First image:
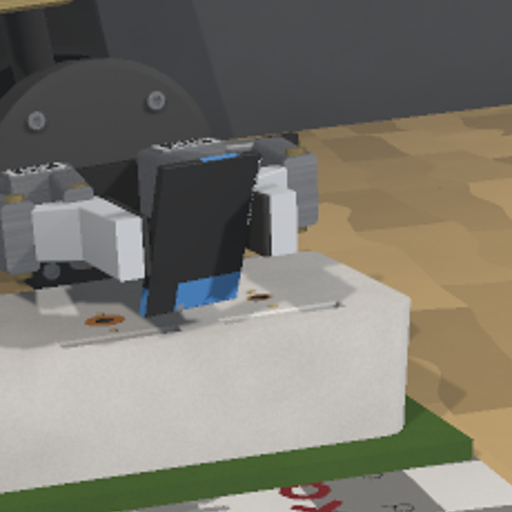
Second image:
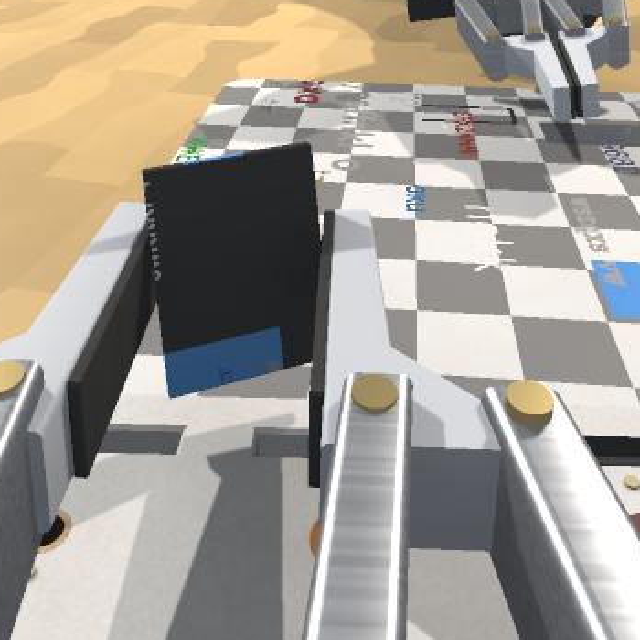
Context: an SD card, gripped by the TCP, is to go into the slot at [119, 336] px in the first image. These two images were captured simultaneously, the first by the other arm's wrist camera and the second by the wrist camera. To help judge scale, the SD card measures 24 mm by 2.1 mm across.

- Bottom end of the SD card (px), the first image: [188, 306]
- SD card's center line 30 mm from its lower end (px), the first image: [209, 168]
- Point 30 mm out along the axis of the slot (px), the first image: [111, 200]
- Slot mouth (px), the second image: [350, 444]
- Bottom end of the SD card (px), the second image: [252, 374]
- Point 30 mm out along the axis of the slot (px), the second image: [353, 248]
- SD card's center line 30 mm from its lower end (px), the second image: [229, 169]
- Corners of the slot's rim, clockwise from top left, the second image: [258, 430], [443, 434], [446, 458], [254, 453]
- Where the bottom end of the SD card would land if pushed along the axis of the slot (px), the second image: [253, 411]
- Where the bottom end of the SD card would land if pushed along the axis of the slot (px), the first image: [189, 334]

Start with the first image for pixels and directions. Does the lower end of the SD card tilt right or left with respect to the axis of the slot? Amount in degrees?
Left, 9°

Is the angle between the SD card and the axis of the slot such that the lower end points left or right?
Left

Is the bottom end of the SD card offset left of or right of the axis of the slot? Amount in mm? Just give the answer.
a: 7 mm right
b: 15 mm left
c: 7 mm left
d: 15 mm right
d

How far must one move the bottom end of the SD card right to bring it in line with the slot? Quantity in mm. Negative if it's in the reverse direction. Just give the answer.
-15

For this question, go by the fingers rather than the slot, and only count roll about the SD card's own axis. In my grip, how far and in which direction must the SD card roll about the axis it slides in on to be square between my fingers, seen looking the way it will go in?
19° clockwise

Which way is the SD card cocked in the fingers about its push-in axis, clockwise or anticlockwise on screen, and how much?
anticlockwise, 19°

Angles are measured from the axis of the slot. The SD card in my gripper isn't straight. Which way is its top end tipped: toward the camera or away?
Toward the camera.

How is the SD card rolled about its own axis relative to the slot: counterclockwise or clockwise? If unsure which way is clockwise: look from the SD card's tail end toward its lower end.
Counterclockwise

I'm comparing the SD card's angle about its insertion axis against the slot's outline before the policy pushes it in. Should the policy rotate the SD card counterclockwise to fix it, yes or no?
No.

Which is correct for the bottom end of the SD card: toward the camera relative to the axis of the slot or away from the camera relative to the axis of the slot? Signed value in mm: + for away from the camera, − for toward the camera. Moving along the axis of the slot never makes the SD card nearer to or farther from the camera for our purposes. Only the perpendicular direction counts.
-2
